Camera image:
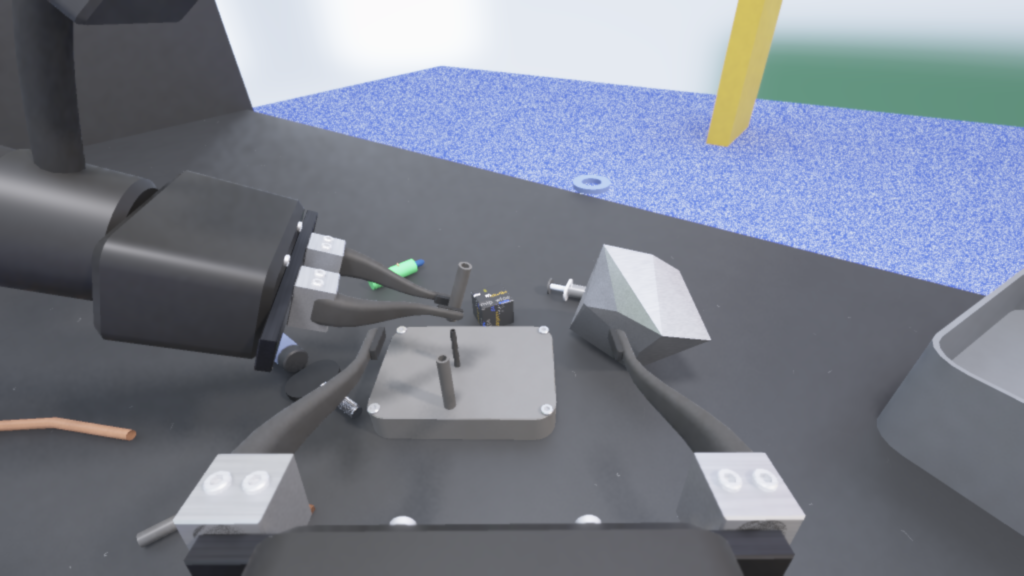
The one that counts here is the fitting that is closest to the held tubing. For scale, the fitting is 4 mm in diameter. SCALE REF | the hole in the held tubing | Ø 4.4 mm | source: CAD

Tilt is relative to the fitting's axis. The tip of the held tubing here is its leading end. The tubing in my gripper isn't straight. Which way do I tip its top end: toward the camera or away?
Away from the camera.
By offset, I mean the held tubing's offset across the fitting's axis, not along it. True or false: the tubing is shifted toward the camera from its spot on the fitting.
True
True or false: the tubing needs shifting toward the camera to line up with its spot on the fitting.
False
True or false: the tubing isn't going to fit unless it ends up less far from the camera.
False
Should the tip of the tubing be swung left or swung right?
It should be swung right.
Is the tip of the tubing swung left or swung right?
It's swung left.
